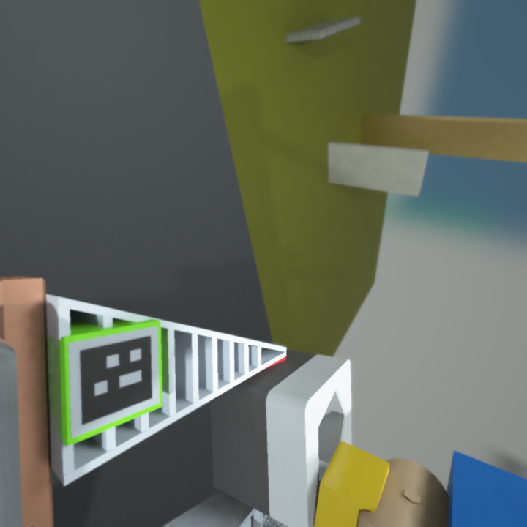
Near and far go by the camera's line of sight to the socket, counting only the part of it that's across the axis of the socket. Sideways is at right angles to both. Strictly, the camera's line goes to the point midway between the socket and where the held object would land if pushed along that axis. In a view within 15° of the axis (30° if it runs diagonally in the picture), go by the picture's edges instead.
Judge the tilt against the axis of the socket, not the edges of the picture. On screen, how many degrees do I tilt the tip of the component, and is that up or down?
7°, down

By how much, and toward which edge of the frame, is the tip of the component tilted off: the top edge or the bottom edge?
7° toward the top edge

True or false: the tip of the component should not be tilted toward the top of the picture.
True

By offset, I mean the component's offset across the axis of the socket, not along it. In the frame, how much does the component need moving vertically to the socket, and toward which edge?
12.6 mm, toward the top edge

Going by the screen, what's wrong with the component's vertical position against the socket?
It's low

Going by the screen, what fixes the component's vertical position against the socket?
Bring it higher
